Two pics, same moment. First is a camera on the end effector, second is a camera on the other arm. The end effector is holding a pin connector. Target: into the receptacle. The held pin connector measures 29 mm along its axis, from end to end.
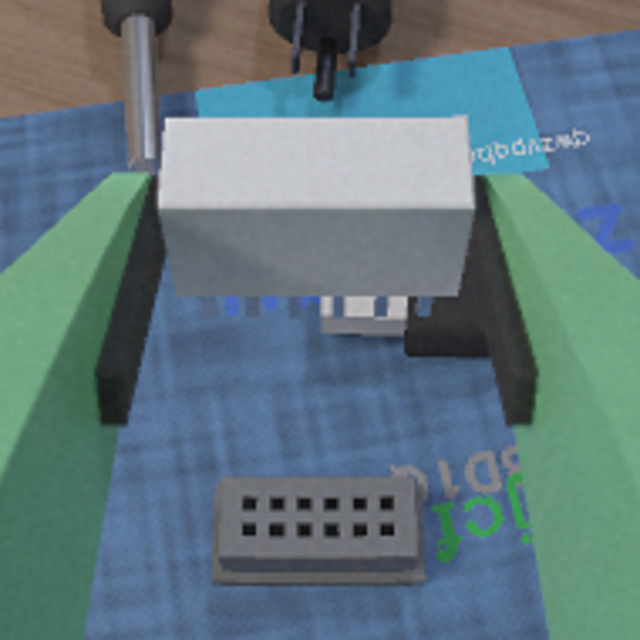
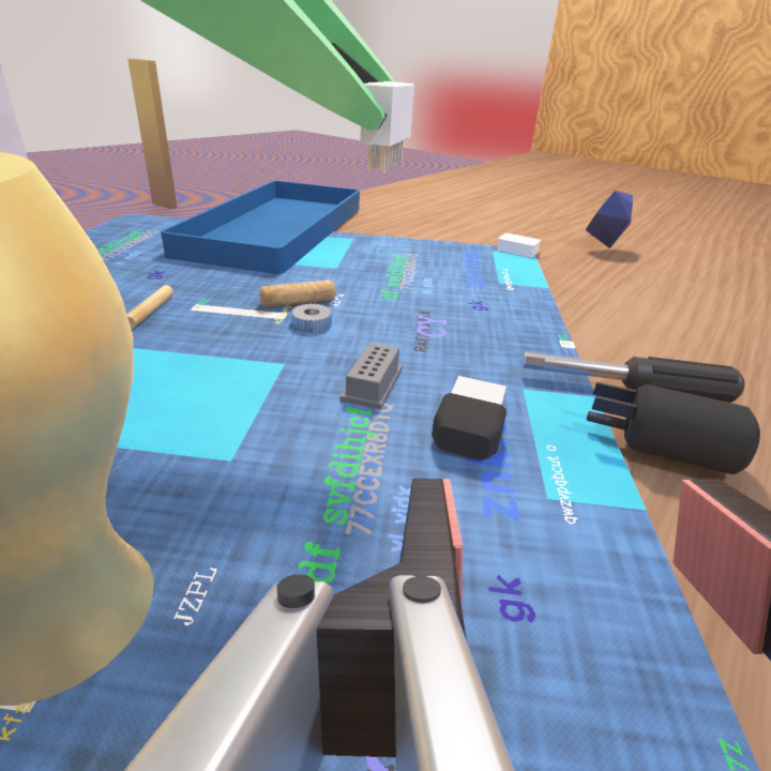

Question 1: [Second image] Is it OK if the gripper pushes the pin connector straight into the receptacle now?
Yes. It's lined up and straight, so slide it straight in.
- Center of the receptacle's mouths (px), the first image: (318, 516)
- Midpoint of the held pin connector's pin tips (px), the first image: (316, 293)
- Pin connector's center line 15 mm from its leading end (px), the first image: (316, 229)
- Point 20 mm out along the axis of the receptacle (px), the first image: (318, 481)
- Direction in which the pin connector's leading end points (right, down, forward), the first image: [0.00, 0.60, 0.80]
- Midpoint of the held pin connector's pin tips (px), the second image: (385, 166)
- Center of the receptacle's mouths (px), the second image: (374, 360)
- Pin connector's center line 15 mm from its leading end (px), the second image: (387, 124)
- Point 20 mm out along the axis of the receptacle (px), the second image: (376, 323)
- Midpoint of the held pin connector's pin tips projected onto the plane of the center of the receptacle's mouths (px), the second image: (374, 360)
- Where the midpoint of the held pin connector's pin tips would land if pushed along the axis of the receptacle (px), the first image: (316, 515)
